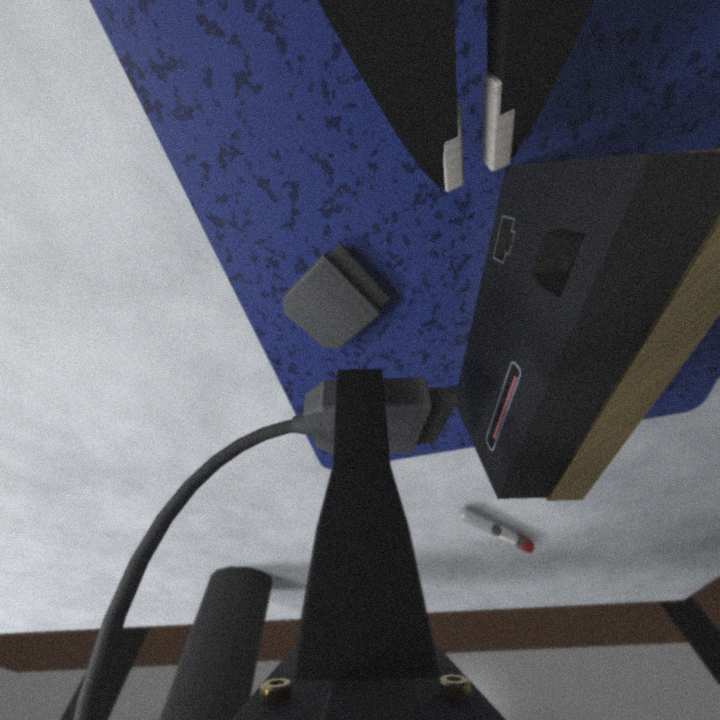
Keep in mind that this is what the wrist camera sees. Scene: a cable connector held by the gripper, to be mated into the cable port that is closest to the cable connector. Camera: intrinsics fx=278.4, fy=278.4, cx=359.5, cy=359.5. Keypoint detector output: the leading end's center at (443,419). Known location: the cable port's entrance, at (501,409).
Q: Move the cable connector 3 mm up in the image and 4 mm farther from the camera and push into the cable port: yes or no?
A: No. Roll the cable connector 21° counterclockwise, as seen from its tail end. Then make that move, and slide it straight in.
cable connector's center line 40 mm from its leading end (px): (321,423)
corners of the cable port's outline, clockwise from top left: (512,362), (520,371), (491,450), (486,439)
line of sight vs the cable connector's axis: 74°
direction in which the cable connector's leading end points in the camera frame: [1.00, -0.03, 0.01]
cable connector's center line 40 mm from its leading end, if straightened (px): (321,422)
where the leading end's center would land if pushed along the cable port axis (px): (507,417)
